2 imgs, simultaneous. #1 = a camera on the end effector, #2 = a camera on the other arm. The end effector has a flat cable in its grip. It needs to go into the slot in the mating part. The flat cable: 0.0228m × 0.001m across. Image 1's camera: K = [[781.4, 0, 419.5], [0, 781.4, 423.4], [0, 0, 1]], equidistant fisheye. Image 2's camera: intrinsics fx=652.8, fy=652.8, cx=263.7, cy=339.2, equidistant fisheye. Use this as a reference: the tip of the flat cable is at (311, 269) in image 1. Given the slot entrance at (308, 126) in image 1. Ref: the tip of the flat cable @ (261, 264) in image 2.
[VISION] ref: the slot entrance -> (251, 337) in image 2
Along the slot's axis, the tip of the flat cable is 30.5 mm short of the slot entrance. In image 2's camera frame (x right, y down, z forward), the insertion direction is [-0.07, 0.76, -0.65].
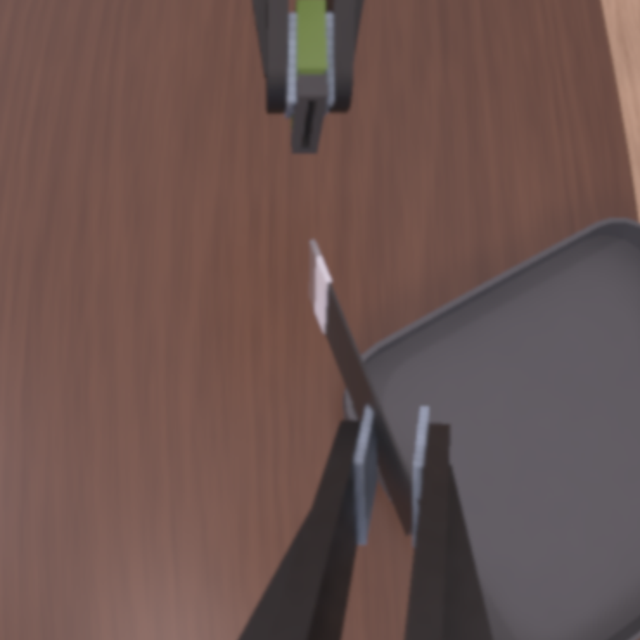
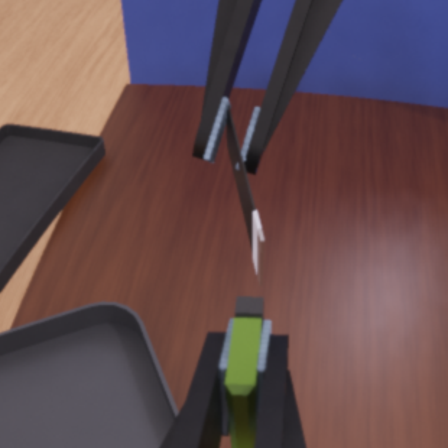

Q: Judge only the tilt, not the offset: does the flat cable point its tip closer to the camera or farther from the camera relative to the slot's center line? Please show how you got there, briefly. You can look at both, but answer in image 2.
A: Tip at (261, 264)
50 mm back along its center line: (230, 135)
If it were straight, that would be at (272, 162)
The difference has a component of 28.1 px closer to the camera
At about 2.57 px/mm, that's 28.1 / 2.57 = 10.9 mm
Its rear end leans asin(10.9 / 50) = 13° that way, so its tip points farther from the camera
So: farther
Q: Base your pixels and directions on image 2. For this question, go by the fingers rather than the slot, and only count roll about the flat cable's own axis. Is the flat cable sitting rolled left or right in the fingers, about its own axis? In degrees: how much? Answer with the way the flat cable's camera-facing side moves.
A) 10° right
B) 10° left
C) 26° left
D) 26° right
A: B
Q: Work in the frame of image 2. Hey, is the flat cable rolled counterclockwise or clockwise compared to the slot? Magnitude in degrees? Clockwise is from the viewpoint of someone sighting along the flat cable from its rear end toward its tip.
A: counterclockwise, 1°
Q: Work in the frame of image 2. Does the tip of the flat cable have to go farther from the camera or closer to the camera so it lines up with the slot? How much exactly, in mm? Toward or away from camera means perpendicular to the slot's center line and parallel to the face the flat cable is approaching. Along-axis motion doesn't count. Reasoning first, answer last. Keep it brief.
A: Image 2: tip at (261, 264), slot at (251, 337)
Image 1: tip at (311, 269), slot at (308, 126)
Let g be the gap along the axis, d the offset away from image 2's camera, and s the offset to the right in image 2
s ≈ 0.6 mm
In image 2 it looks 20.0 mm out along the axis: 0.76 g - 0.65 d = 20.0
In image 1 it looks 29.4 mm out along the axis: 0.89 g + 0.45 d = 29.4
Solving: g = 30.5 mm, d = 4.9 mm
So: closer, 4.9 mm
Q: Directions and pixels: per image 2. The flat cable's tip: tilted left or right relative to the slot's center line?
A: right
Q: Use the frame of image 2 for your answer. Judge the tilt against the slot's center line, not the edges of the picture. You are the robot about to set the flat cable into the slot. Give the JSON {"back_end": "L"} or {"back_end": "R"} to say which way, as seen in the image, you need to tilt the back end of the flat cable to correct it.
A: {"back_end": "R"}
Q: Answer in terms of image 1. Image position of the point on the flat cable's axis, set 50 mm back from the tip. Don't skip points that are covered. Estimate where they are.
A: (401, 492)
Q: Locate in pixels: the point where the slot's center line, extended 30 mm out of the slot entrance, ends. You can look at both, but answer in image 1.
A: (313, 260)
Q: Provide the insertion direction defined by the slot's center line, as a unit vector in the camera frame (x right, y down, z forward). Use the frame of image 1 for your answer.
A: [-0.07, -0.99, 0.08]
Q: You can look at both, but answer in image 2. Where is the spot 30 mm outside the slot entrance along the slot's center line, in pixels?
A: (261, 252)
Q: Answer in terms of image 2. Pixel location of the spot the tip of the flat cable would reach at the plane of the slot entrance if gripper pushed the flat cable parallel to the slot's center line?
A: (252, 350)
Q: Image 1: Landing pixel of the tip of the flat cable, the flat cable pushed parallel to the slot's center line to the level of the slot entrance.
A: (306, 136)
